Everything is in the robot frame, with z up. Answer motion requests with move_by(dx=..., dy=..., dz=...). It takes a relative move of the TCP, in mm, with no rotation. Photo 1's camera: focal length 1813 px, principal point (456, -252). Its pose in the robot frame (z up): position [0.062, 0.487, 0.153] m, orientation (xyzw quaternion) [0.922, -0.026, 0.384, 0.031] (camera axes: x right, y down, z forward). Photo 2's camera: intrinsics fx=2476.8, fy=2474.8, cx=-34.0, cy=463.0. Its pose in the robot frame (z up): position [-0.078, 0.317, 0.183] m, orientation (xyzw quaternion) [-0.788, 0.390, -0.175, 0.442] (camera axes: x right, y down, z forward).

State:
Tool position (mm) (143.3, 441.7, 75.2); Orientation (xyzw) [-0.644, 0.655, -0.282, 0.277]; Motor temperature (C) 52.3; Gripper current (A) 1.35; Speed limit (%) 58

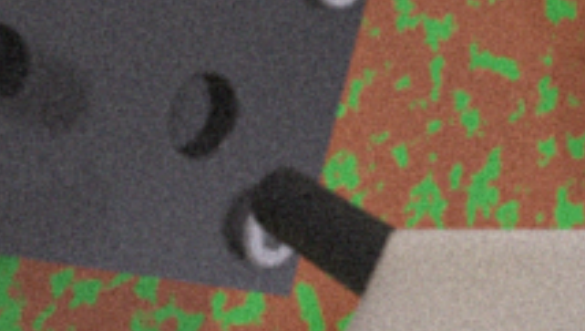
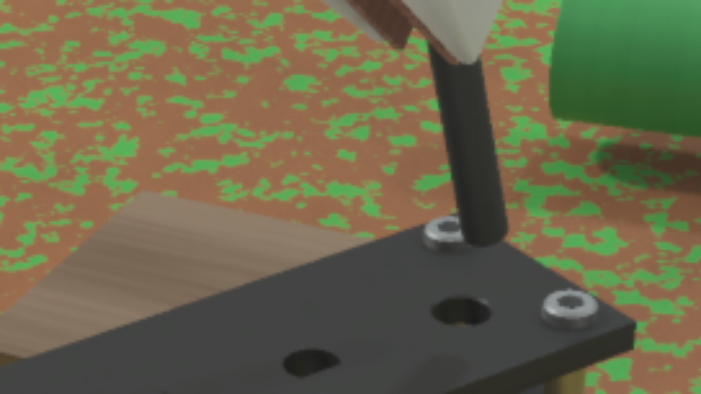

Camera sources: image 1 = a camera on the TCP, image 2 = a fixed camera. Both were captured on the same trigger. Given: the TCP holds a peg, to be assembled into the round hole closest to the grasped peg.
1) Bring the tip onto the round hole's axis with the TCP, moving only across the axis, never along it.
move_by(dx=2.3, dy=3.9, dz=0.0)
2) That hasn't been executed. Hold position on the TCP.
move_by(dx=0.0, dy=0.0, dz=0.0)
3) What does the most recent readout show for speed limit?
58%
